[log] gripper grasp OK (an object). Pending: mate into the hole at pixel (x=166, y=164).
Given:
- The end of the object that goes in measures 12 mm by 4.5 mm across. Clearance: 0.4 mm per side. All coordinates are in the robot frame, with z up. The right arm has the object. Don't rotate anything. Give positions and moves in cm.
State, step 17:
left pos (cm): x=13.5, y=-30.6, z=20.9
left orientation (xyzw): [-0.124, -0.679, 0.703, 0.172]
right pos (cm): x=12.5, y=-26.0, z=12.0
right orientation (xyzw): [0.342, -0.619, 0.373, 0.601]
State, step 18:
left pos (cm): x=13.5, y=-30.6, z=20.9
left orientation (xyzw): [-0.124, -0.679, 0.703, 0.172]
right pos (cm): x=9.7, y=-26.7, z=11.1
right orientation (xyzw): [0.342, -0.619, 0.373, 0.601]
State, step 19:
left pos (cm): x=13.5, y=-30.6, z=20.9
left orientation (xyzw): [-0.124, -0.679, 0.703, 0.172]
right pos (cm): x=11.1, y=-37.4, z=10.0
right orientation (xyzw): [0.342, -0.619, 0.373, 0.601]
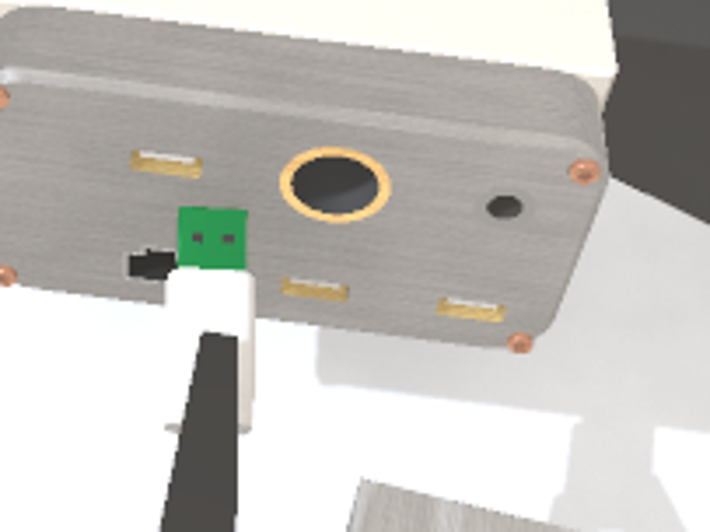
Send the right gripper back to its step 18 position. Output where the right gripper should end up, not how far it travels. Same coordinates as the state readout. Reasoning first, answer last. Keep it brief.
Now at x=11.1, y=-37.4, z=10.0
Move by x=-1.4, y=10.7, z=1.1
x: 11.1 - 1.4 = 9.7
y: -37.4 + 10.7 = -26.7
z: 10.0 + 1.1 = 11.1
So: x=9.7, y=-26.7, z=11.1
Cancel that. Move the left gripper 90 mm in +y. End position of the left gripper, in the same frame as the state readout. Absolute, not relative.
x=13.5, y=-21.6, z=20.9
